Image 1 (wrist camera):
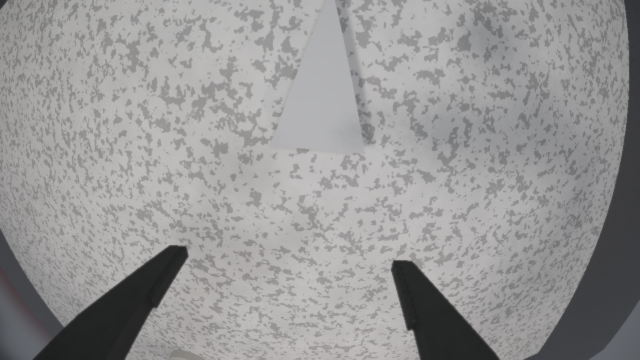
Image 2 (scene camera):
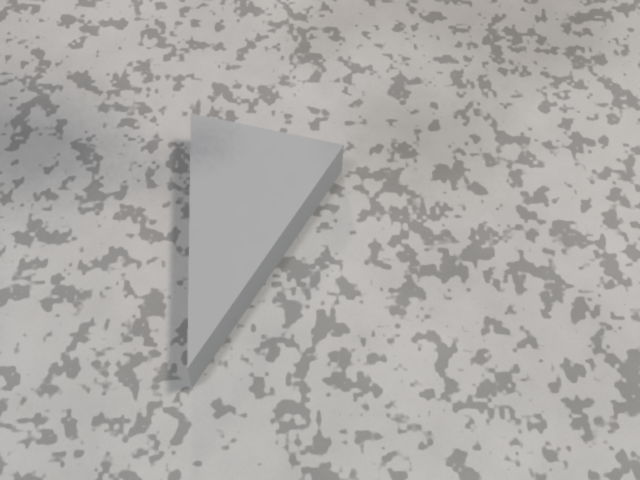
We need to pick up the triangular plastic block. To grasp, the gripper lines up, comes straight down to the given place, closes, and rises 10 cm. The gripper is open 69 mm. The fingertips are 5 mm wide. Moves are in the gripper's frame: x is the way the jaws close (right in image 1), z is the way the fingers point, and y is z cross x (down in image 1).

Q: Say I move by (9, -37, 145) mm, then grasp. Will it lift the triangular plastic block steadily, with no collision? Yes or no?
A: Yes

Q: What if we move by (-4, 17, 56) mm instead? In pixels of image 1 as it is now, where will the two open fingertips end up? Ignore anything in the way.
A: (229, 213) and (357, 220)

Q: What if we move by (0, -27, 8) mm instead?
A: (183, 169) and (401, 179)

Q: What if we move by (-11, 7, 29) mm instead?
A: (195, 221) and (350, 231)

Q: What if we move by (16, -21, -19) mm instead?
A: (198, 236) and (479, 245)

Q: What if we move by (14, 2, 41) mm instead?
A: (253, 204) and (402, 211)

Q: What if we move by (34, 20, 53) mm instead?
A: (298, 224) and (425, 228)

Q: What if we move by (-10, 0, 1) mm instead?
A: (165, 245) and (361, 262)
